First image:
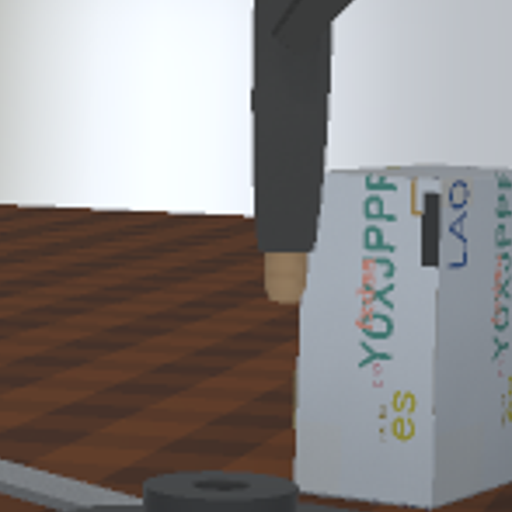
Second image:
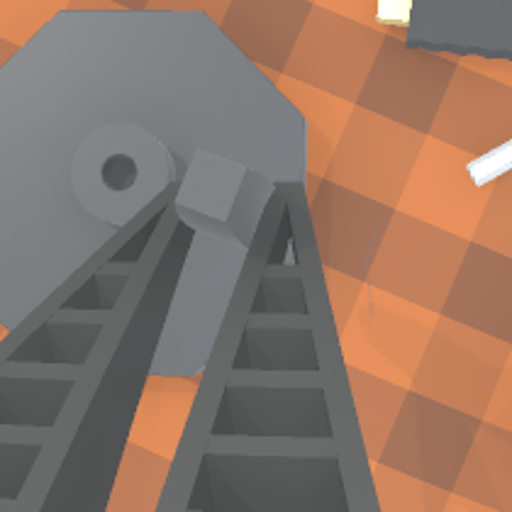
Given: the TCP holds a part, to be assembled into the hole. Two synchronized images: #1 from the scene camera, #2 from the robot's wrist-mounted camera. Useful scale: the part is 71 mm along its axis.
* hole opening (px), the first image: [221, 485]
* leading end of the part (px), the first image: [285, 301]
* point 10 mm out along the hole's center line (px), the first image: [224, 405]
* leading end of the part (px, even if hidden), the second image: [253, 227]
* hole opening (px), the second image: [118, 172]
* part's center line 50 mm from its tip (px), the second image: [226, 201]
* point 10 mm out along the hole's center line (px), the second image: [107, 165]
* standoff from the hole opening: 20 mm
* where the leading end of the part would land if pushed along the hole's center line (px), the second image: [264, 235]
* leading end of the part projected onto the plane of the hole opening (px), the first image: [280, 446]
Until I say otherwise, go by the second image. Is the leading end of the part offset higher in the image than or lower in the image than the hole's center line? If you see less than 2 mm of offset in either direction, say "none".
lower
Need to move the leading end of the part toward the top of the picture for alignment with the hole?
yes
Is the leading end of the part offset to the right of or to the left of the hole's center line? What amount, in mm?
right, 29 mm
